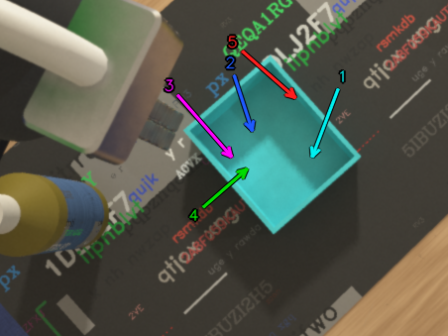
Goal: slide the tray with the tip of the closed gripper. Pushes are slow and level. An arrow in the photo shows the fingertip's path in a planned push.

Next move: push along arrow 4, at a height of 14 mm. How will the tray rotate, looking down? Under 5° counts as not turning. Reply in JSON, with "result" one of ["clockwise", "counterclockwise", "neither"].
{"result": "neither"}
